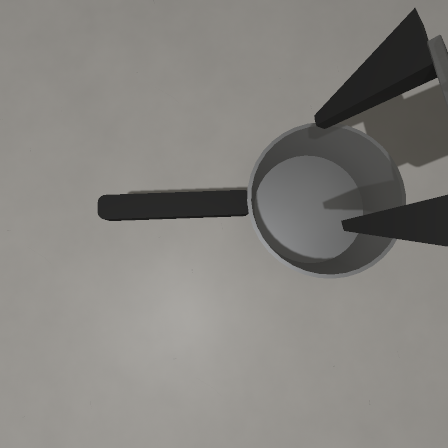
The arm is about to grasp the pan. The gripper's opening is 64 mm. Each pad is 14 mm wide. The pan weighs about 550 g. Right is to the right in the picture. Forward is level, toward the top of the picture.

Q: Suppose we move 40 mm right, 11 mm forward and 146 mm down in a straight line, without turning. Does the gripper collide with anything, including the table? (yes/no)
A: yes
